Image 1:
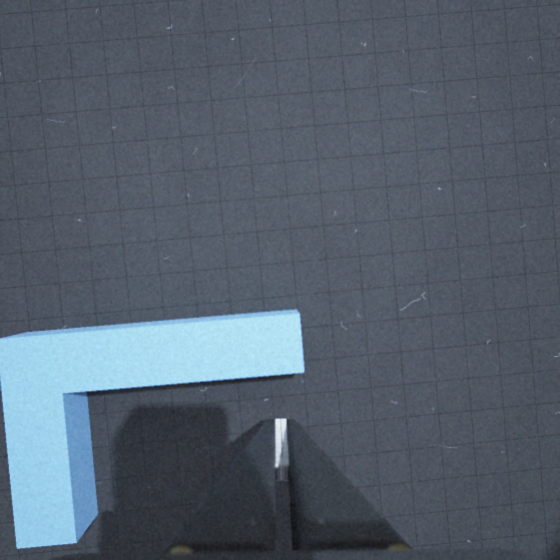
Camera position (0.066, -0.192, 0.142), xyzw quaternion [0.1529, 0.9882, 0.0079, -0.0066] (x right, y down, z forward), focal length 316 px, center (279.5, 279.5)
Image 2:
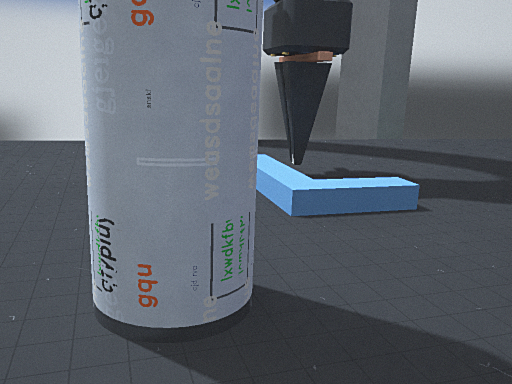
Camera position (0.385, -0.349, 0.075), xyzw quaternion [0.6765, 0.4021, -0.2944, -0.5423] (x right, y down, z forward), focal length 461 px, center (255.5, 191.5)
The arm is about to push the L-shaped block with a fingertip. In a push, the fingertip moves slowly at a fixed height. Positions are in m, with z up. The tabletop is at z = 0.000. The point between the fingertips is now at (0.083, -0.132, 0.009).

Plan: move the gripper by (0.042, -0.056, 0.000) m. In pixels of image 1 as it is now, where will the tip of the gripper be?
(145, 328)

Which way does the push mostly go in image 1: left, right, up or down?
left

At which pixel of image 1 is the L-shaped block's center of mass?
(123, 387)

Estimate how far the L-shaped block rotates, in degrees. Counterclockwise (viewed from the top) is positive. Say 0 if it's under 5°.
26

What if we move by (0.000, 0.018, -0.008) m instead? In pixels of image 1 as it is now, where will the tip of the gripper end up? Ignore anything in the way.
(292, 454)

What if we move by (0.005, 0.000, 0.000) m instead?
(268, 428)

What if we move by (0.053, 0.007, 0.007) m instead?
(160, 488)
